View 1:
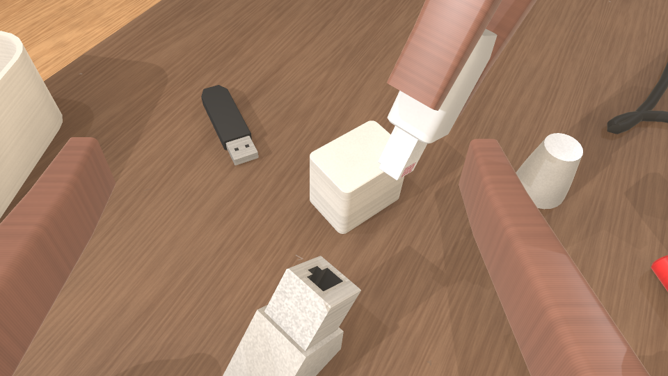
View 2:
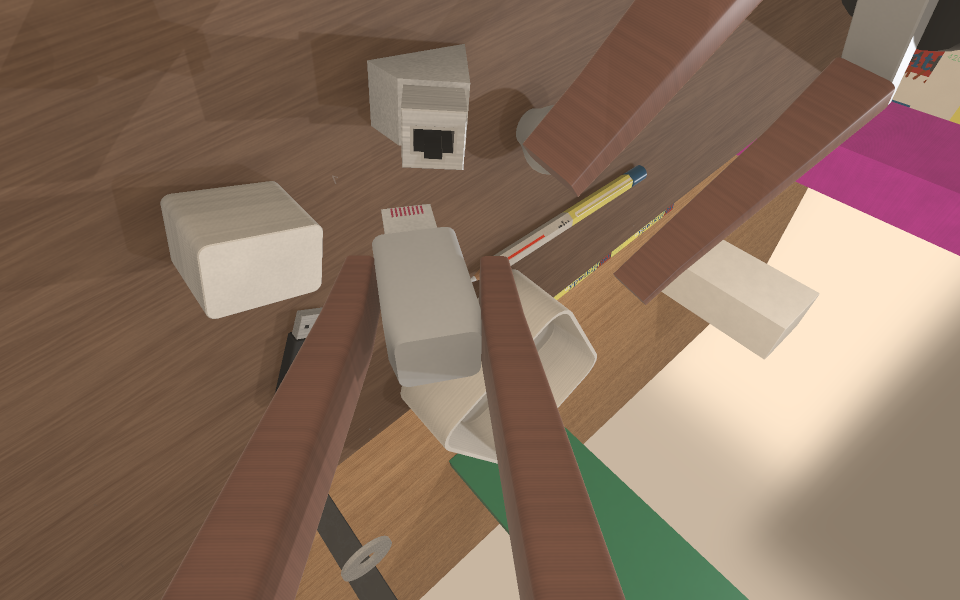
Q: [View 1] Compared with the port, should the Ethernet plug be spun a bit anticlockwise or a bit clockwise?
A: clockwise
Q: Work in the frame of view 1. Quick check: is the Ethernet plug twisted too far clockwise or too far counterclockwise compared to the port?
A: counterclockwise
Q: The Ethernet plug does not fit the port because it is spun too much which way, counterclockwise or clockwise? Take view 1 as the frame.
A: counterclockwise
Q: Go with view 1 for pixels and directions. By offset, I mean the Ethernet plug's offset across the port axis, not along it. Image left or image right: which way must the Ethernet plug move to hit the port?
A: Image left
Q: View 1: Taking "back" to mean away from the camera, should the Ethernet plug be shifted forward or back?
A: forward
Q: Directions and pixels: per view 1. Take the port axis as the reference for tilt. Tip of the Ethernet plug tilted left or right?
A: Right
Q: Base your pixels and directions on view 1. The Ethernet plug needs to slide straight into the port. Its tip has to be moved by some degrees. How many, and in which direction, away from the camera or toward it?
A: 9 degrees, toward the camera.
